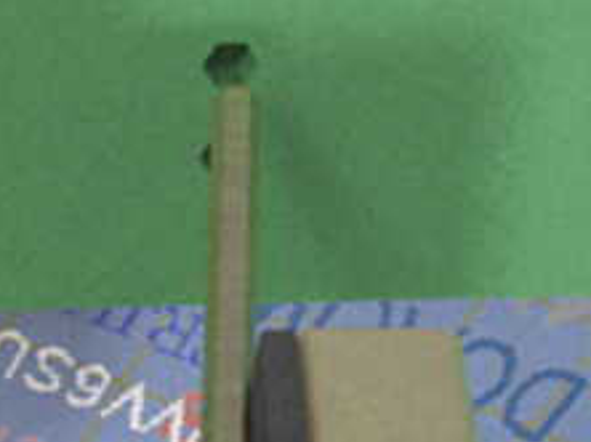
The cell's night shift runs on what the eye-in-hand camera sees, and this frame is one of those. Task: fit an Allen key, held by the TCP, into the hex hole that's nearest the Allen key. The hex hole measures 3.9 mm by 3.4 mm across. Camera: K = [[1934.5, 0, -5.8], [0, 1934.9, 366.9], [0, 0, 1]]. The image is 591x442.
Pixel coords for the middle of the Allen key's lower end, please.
[236, 98]
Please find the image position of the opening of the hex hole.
[230, 65]
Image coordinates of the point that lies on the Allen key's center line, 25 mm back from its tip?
[227, 420]
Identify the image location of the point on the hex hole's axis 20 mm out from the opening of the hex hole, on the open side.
[265, 222]
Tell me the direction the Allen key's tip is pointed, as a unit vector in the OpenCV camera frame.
[0.09, -0.82, 0.57]
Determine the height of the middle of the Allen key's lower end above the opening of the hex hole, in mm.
5.0 mm
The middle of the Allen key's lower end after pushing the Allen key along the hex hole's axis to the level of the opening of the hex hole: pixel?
[228, 63]
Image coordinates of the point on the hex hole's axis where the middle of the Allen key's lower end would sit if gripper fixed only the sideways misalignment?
[238, 100]
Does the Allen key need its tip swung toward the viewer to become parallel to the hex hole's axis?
No
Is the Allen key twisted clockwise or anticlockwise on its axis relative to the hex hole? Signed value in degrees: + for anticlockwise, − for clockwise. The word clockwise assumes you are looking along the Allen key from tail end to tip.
-1.7
